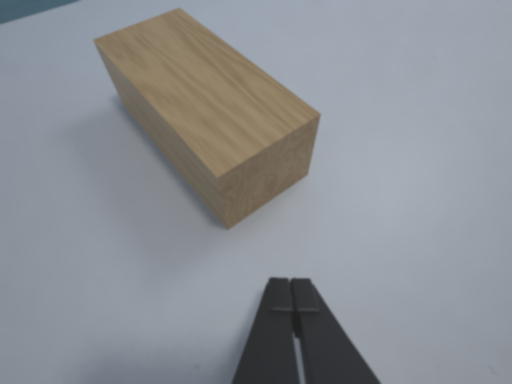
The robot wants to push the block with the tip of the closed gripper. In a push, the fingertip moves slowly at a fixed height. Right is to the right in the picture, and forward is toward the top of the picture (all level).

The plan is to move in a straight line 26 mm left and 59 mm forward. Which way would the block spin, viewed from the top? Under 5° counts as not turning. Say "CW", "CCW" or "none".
none

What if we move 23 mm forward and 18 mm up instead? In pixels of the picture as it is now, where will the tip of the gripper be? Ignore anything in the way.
(290, 210)

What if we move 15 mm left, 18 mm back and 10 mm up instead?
(245, 340)
